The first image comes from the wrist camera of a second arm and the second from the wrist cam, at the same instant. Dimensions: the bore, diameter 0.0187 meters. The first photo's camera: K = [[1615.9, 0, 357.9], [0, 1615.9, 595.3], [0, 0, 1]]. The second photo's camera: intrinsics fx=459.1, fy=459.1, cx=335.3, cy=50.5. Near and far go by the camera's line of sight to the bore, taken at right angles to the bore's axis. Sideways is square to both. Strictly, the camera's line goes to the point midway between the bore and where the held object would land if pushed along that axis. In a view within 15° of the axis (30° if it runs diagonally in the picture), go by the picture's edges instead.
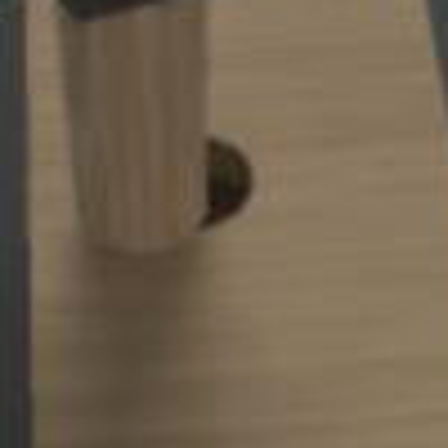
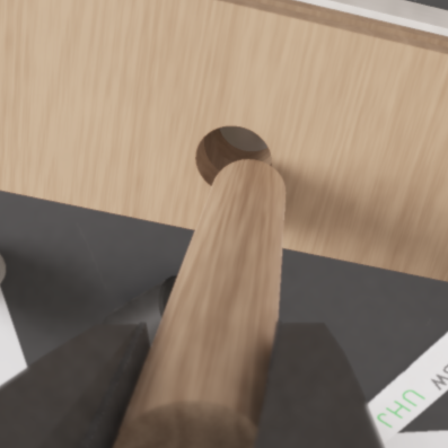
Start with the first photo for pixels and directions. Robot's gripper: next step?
Tilt the held rod's tail end 4° to the left and 4° further from the camera, pivoting on its tip. Move the held rod 6.7 mm to the right and 5.1 mm further from the camera. Then push it straight in.
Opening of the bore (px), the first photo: (187, 181)
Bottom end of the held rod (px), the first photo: (140, 201)
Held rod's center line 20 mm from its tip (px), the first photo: (135, 93)
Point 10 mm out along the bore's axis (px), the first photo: (180, 127)
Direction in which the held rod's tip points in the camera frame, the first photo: [-0.09, 0.47, 0.88]
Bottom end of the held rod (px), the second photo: (248, 193)
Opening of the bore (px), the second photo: (233, 160)
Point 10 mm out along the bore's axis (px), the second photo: (224, 183)
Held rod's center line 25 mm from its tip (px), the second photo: (234, 260)
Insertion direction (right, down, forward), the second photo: [0.00, -0.27, 0.96]
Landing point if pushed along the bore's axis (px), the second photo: (250, 187)
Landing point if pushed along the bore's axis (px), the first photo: (142, 214)

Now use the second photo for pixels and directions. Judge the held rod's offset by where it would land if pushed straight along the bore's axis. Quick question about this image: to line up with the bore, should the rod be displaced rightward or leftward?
It should be displaced leftward.

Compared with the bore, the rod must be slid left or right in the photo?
Left

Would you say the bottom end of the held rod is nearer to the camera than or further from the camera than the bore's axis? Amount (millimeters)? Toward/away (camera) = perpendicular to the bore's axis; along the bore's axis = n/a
Further, 5.6 mm

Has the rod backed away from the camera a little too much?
Yes
